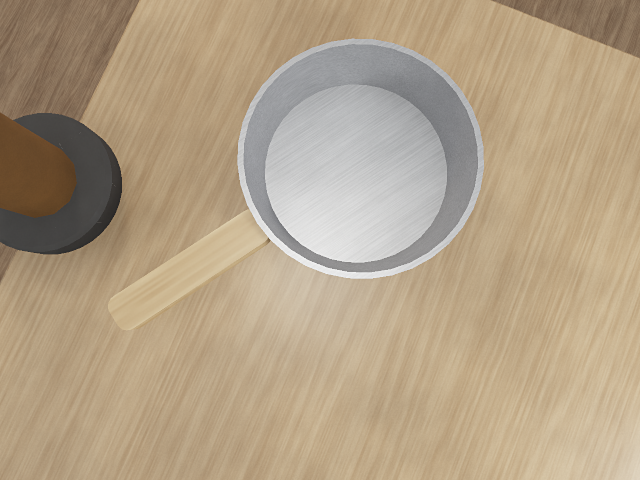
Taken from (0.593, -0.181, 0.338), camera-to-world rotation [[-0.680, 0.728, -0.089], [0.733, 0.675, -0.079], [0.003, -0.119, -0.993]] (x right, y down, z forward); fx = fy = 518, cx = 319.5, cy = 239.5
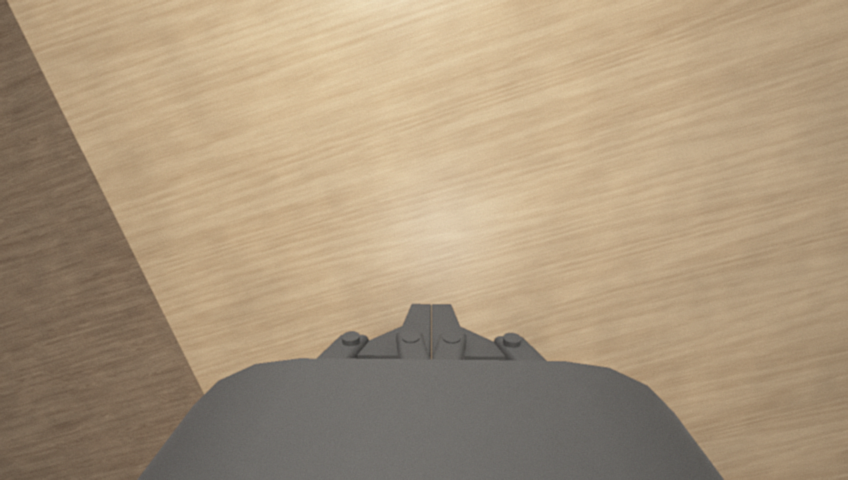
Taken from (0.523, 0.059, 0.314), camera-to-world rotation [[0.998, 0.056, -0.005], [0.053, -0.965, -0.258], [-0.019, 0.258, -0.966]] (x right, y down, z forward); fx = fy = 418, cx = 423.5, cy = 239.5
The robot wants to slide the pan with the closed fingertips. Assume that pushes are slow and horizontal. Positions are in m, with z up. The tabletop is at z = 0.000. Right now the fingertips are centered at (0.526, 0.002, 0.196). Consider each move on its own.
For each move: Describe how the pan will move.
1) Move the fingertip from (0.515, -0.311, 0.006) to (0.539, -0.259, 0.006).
It slides, and turns counterclockwise by about 10° (seen from above).
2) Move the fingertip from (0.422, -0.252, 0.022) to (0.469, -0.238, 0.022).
It slides along with almost no turn.
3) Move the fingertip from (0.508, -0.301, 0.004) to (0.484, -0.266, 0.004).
It slides, and turns clockwise by about 15° (seen from above).
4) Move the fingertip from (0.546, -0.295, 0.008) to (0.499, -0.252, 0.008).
It slides, and turns clockwise by about 30° (seen from above).
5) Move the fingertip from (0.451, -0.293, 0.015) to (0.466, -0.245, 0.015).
It slides, and turns clockwise by about 10° (seen from above).
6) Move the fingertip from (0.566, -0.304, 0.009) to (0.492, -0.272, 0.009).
It slides, and turns clockwise by about 35° (seen from above).
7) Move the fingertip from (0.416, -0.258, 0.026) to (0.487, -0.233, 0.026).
It slides along with almost no turn.
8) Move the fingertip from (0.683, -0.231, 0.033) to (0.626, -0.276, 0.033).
It slides, and turns clockwise by about 20° (seen from above).
